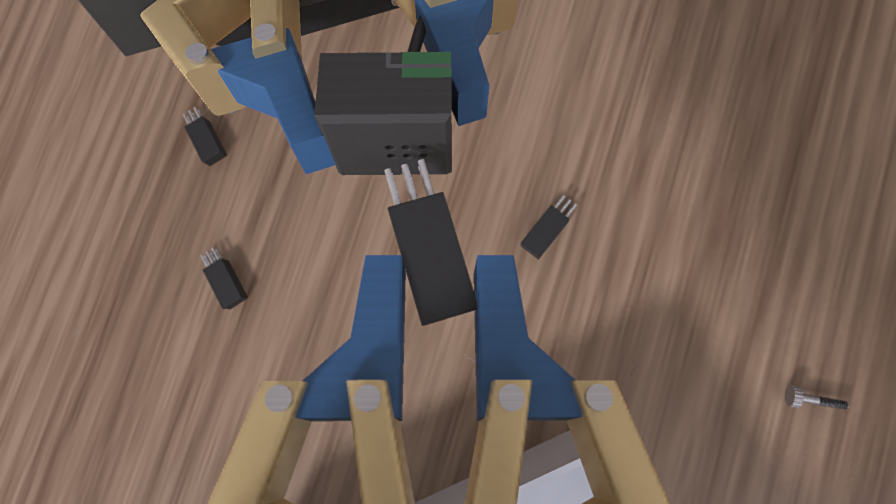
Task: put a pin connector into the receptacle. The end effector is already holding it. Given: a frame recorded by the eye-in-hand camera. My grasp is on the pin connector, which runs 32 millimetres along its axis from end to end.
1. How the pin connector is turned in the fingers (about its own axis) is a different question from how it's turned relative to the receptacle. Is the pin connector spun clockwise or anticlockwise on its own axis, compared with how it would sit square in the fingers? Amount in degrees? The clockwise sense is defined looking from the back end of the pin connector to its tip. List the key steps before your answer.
Across its tip, its midline runs from (386, 172) to (423, 162)
Square in the fingers, that would run from (386, 173) to (423, 162)
So it's rolled about 2° clockwise
=> clockwise, 2°

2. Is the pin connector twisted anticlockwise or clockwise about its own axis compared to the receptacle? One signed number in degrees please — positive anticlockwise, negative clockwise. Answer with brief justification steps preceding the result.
Across its tip, its midline runs from (386, 172) to (423, 162)
Matched to the receptacle, that would run from (386, 173) to (423, 162)
So it's rolled about 2° clockwise
=> -2

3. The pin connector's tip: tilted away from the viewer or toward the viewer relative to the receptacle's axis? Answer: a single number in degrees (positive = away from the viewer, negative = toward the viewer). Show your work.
If it were straight, the pin connector would be seen about 61° from end-on
It's seen about 73° from end-on
Its back end leans 73 - 61 = 12° away from the viewer, so its tip points toward the viewer
=> -12

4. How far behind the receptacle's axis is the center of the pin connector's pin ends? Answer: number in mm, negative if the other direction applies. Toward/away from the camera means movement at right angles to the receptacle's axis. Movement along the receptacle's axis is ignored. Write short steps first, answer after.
Tip at (404, 167), receptacle at (406, 152)
Gap along the axis ≈ 5.7 mm
Pushed straight in, it lands at (405, 143)
Its miss has a component of 8.6 px toward the viewer
Scale that way ≈ 2.44 px/mm
Offset = 8.6 / 2.44 = 3.5 mm
=> -3.5

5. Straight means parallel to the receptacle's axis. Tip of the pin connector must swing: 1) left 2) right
2

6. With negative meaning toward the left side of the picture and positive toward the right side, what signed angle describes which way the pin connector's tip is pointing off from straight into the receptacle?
-18°

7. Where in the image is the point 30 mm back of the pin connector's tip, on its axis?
(446, 308)

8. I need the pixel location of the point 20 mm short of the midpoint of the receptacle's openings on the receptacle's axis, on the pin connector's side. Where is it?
(404, 238)

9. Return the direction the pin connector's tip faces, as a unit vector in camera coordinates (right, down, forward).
[-0.29, -0.95, 0.13]

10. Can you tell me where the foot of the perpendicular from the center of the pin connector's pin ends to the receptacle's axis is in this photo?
(406, 175)
